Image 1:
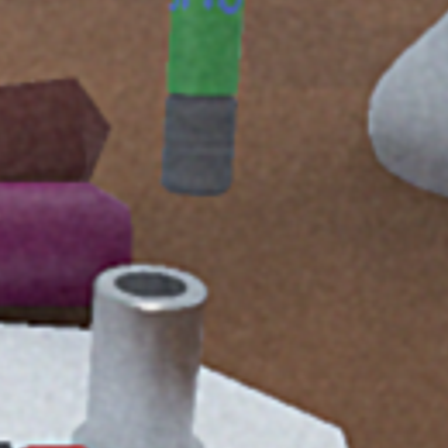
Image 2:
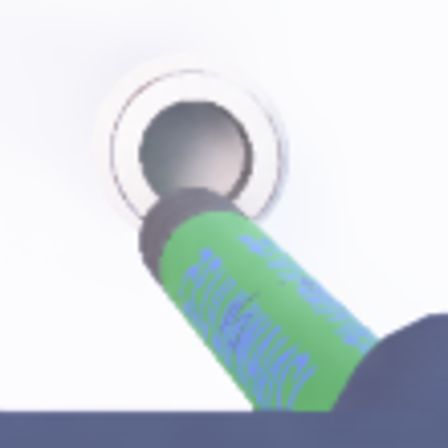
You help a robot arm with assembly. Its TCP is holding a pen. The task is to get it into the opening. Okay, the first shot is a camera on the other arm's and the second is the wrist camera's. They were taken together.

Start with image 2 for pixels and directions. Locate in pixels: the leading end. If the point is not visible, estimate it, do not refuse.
(192,240)
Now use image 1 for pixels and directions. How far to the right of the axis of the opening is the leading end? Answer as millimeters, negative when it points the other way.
5
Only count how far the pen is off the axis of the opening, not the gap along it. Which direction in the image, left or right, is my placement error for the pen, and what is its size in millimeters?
Right, 5 mm
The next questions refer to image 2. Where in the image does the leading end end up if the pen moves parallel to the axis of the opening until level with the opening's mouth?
(190,233)
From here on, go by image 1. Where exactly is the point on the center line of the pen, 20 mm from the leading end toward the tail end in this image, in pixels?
(204,45)
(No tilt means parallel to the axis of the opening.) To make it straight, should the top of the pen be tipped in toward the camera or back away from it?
It should be tipped 10 degrees in toward the camera.
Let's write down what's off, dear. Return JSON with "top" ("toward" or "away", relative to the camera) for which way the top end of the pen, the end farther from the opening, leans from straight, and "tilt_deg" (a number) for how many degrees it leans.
{"top": "away", "tilt_deg": 10}
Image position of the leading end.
(195,192)
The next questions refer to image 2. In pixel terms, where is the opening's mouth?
(196,156)
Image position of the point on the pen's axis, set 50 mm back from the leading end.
(311,369)
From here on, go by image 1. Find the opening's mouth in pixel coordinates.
(150,284)
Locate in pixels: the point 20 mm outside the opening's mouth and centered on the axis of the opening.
(162,145)
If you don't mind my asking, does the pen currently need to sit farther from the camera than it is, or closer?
closer
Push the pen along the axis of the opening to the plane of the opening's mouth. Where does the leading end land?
(187,275)
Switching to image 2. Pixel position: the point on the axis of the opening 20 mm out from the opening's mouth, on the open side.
(201,160)
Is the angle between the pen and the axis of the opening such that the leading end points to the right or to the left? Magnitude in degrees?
Left, 8 deg
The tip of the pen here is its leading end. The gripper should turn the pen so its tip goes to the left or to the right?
So the tip goes to the right.
